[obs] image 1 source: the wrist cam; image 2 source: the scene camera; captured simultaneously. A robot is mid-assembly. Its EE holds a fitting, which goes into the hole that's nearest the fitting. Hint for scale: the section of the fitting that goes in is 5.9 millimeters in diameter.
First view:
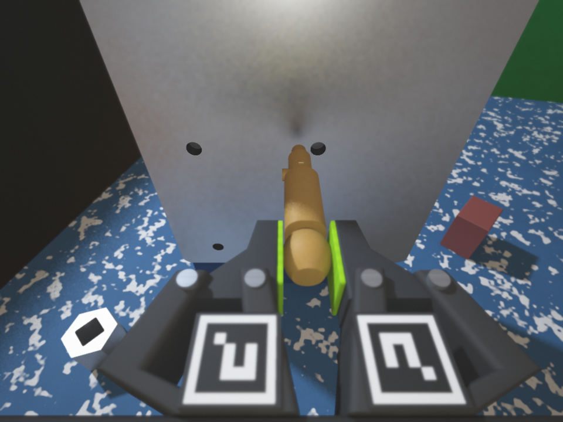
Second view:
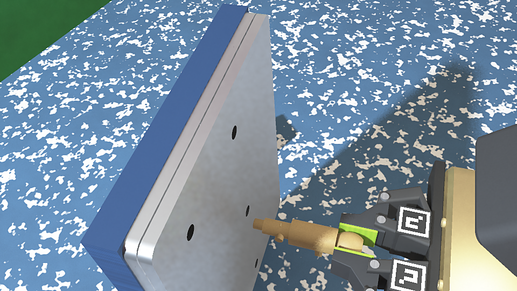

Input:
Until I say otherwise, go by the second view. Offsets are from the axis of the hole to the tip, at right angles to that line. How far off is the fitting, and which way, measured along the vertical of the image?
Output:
5.9 mm toward the bottom

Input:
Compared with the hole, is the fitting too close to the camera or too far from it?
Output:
Too close

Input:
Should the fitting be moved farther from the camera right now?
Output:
Yes

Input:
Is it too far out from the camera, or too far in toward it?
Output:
Too far in toward the camera, 7.7 mm.
